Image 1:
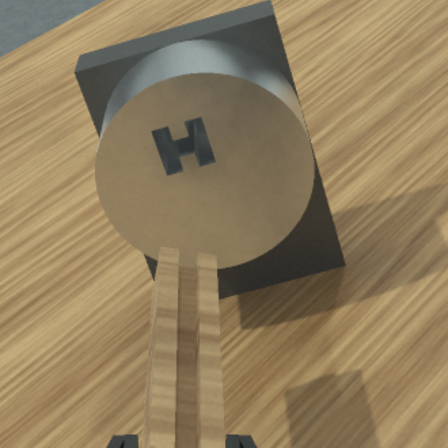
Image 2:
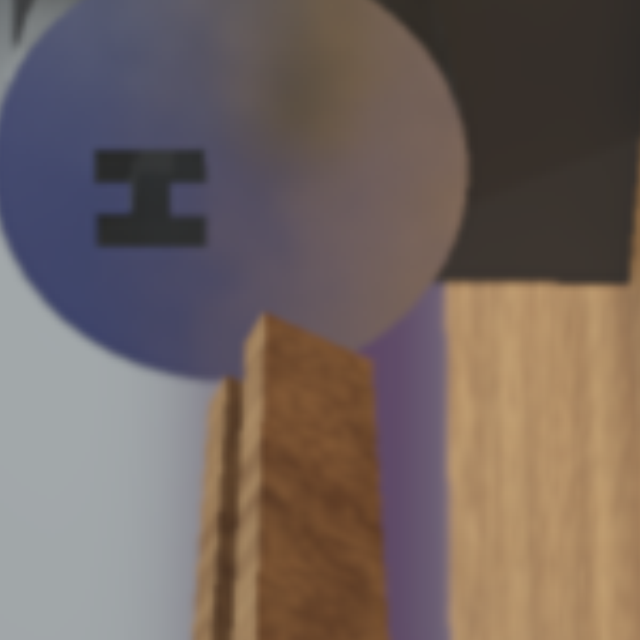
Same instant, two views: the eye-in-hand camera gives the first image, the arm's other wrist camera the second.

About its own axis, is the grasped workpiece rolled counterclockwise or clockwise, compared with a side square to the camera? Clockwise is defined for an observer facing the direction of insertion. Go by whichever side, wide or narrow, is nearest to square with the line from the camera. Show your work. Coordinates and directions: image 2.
Across its tip, its midline runs from x=242, y=357 to x=338, y=400
Square to the camera, that would run from x=235, y=379 to x=344, y=379
So it's rolled about 28° clockwise
Answer: Clockwise
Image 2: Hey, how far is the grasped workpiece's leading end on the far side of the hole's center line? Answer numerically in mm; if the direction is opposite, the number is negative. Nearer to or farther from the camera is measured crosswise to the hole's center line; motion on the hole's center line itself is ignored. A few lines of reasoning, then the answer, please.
Image 2: tip at x=290, y=379, hole at x=150, y=199
Image 1: tip at x=183, y=273, hole at x=183, y=146
Let g be the gap along the axis, d the offset away from image 2's camera, and s the offset to the right in image 2
s ≈ 14.2 mm
In image 2 it looks 14.2 mm out along the axis: 0.46 g + 0.89 d - 0.06 s = 14.2
In image 1 it looks 0.4 mm across the axis (right is positive): -0.97 d + 0.25 s = 0.4
Solving: g = 26.4 mm, d = 3.2 mm
Answer: 3.2
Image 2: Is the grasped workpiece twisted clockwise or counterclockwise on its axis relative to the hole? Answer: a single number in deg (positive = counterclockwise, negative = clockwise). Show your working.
Across its tip, its midline runs from x=242, y=357 to x=338, y=400
Matched to the hole, that would run from x=235, y=378 to x=344, y=379
So it's rolled about 27° clockwise
Answer: -27
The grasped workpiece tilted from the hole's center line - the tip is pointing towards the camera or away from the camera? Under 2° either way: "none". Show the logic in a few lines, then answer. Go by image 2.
If it were straight, the grasped workpiece would be seen about 32° from end-on
It's seen about 32° from end-on
Its tail end leans 32 - 32 = 0°
Answer: none
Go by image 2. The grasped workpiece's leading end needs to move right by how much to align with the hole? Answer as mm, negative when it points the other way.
-14.2
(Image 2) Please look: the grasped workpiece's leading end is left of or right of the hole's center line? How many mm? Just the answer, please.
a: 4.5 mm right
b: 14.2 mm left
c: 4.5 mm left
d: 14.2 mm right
d
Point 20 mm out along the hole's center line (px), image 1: x=183, y=190
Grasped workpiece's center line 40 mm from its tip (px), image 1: x=182, y=411
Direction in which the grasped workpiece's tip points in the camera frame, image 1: [-0.04, -0.41, 0.91]
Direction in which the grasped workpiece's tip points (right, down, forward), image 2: [-0.04, -0.41, 0.91]
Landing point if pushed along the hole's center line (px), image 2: x=291, y=237
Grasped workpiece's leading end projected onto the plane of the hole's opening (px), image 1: x=184, y=207
